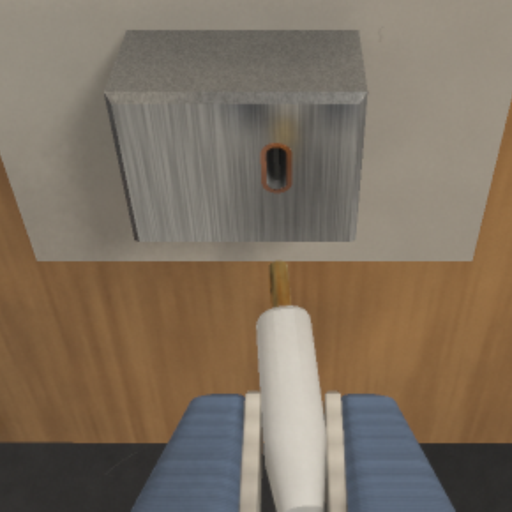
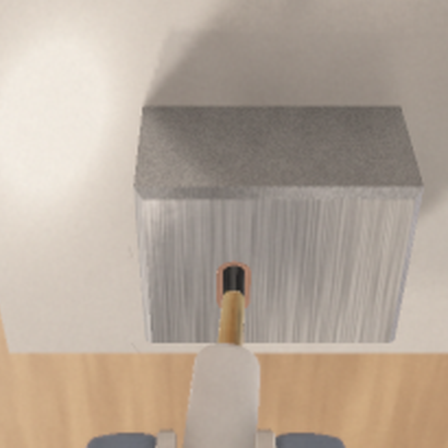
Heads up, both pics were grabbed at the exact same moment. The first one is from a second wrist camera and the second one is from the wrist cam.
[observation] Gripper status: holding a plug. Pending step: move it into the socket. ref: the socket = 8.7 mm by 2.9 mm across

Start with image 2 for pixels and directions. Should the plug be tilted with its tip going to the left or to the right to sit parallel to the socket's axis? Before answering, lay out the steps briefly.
Tip at (233, 313)
10 mm back along its center line: (224, 402)
If it were straight, that would be at (235, 404)
The difference has a component of 10.9 px to the left
At about 9.79 px/mm, that's 10.9 / 9.79 = 1.1 mm
Its back end leans asin(1.1 / 10) = 6° that way, so its tip points to the right
=> left

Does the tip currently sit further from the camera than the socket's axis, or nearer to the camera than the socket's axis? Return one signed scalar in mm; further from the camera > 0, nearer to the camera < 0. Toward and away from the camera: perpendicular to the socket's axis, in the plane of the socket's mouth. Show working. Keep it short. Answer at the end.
Image 2: tip at (233, 313), socket at (233, 286)
Image 1: tip at (278, 277), socket at (276, 168)
Let g be the gap along the axis, d the offset away from image 2's camera, and s the offset to the right in image 2
s ≈ -0.1 mm
In image 2 it looks 2.7 mm out along the axis: 0.82 g + 0.57 d = 2.7
In image 1 it looks 14.3 mm out along the axis: 0.75 g - 0.66 d + 0.04 s = 14.3
Solving: g = 10.3 mm, d = -10.0 mm
=> -10.0
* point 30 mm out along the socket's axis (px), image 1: (270, 396)
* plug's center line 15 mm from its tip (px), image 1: (290, 396)
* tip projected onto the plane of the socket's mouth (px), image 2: (232, 236)
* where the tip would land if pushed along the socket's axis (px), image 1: (279, 214)

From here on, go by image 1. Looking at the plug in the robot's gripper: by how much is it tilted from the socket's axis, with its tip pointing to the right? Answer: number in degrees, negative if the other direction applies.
-6

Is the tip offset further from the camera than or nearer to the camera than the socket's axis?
further

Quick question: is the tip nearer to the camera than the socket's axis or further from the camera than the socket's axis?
further
